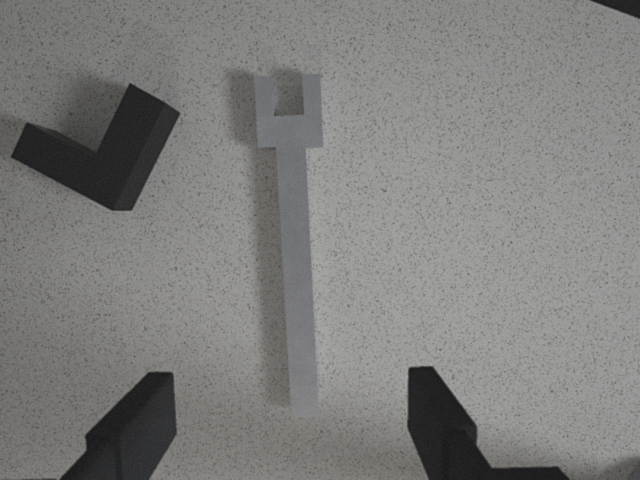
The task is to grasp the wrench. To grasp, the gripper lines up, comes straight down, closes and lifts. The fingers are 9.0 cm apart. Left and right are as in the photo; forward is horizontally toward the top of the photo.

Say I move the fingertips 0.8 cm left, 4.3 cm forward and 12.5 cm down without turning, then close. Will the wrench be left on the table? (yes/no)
no
